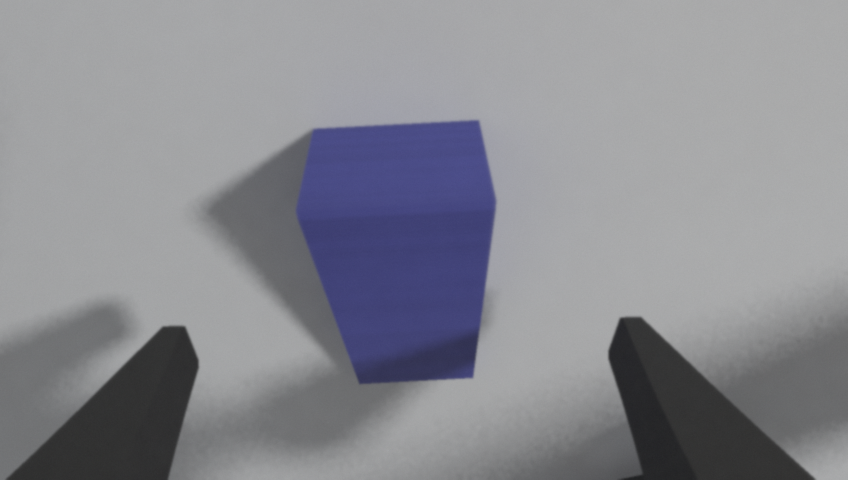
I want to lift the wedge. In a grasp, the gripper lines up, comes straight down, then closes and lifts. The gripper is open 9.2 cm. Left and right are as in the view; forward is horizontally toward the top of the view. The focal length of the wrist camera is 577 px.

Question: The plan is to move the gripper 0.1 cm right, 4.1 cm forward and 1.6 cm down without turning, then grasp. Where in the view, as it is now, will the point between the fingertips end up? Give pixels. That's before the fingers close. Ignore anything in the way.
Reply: (403, 138)

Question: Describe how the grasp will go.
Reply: It's held firmly, and lifts cleanly.
